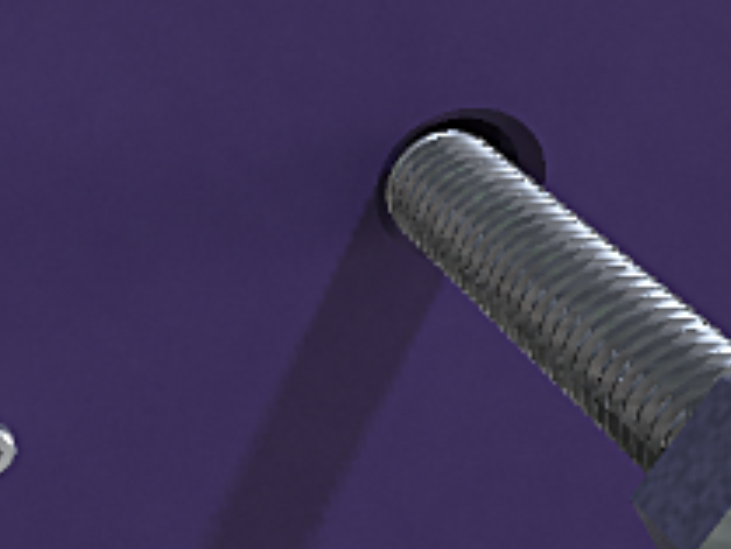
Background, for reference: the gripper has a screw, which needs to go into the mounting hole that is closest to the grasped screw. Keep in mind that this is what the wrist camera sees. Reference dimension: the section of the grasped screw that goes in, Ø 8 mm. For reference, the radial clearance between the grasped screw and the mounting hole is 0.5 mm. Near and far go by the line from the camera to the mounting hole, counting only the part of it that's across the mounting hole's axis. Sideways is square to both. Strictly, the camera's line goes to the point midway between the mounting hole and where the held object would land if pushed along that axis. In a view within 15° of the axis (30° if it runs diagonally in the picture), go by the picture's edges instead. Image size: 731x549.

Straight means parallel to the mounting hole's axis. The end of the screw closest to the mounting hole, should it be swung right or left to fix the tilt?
It should be swung right.
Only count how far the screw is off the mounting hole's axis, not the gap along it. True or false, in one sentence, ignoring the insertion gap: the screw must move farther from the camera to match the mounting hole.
True, it must move farther from the camera.
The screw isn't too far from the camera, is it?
No, it isn't.
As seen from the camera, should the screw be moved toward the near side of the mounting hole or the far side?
far
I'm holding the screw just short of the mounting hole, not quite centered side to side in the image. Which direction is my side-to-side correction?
Rightward.
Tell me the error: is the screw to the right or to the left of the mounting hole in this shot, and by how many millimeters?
To the left, 0.9 millimeters
